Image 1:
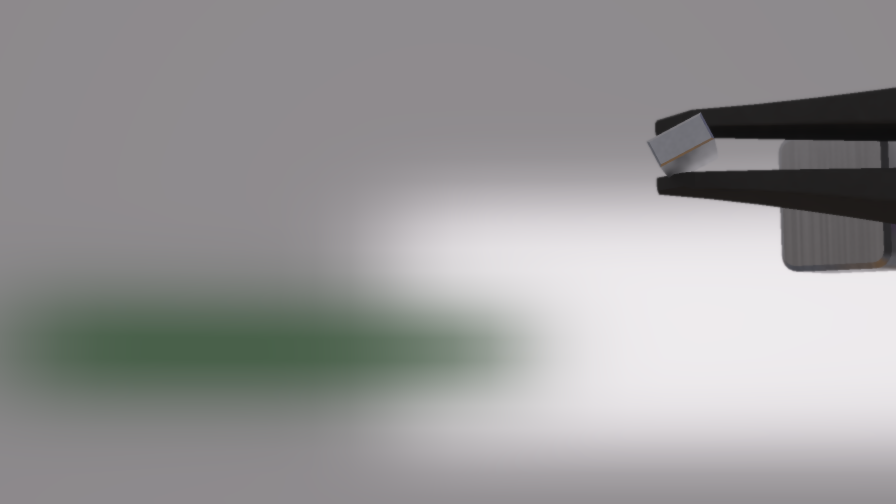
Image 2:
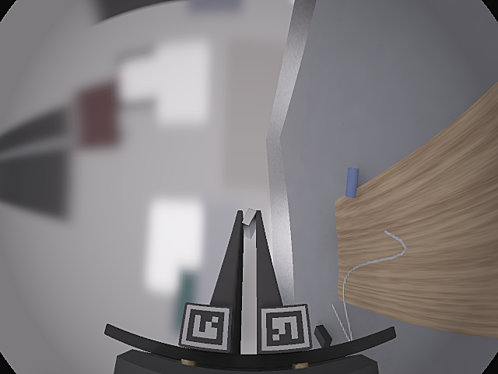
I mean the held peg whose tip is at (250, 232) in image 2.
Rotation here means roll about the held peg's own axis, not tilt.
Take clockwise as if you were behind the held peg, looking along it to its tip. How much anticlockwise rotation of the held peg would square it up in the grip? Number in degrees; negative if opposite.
26.0
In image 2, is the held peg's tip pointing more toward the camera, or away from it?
away
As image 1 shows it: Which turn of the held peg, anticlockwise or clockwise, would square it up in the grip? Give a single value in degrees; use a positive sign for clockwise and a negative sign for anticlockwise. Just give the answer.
26.0
